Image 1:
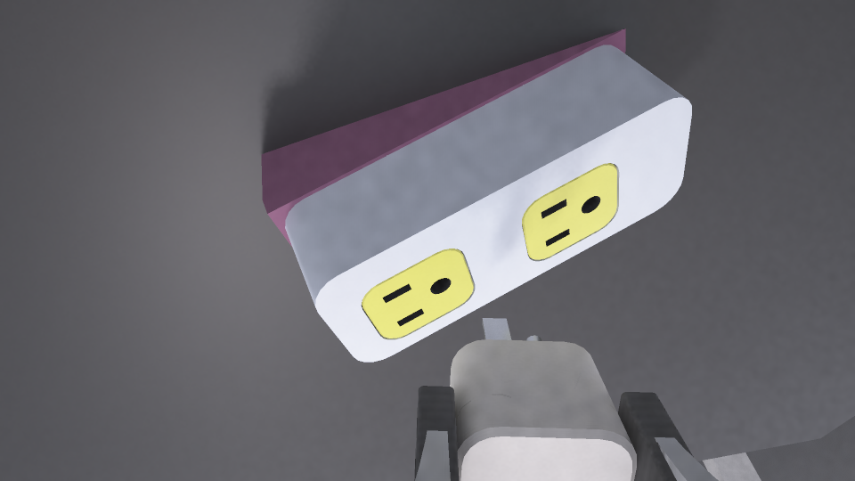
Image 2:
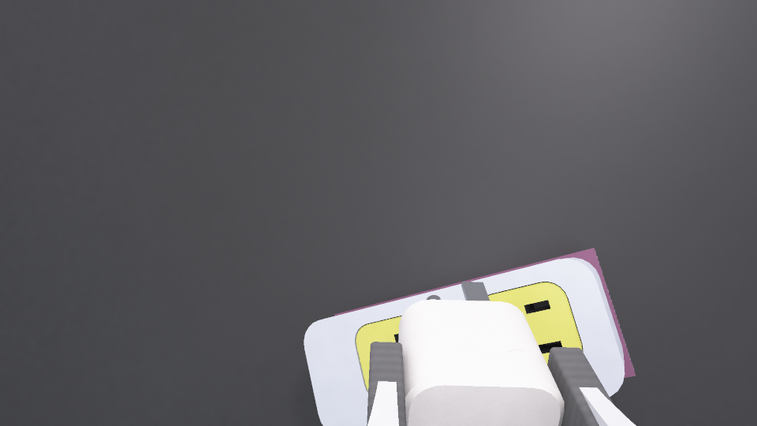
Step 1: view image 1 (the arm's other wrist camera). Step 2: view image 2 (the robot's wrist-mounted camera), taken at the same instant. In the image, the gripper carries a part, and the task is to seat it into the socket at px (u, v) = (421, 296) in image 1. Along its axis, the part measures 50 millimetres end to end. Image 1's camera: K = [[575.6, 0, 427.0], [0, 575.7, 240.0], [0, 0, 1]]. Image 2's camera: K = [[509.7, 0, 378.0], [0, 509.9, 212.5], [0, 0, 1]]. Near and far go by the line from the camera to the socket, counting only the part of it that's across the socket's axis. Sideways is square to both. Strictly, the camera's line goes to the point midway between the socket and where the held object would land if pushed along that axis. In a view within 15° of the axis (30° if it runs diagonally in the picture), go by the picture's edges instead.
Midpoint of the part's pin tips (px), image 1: [511, 341]
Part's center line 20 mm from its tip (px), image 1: [522, 386]
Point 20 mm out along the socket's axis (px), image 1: [454, 356]
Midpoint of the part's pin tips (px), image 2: [453, 301]
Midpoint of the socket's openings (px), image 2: [527, 330]
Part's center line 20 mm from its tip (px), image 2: [462, 340]
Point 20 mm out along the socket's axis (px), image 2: [515, 340]
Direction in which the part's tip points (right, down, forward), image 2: [0.01, -0.36, 0.93]
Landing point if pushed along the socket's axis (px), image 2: [467, 297]
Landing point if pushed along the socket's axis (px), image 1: [482, 296]
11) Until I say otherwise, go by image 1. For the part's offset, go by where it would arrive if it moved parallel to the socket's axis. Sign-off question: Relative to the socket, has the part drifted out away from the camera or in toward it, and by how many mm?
Out away from the camera, 15.5 mm
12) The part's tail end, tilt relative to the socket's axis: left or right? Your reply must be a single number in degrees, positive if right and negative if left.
-12
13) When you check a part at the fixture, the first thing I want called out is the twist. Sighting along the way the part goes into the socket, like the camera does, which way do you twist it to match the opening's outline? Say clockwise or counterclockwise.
counterclockwise
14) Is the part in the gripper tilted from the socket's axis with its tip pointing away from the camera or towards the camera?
Away
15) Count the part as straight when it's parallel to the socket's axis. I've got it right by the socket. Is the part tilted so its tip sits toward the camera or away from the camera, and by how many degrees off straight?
Tip away from the camera, 33°
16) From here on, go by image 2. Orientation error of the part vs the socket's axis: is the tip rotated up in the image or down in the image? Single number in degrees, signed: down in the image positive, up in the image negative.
-25
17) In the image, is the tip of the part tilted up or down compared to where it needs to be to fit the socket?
up
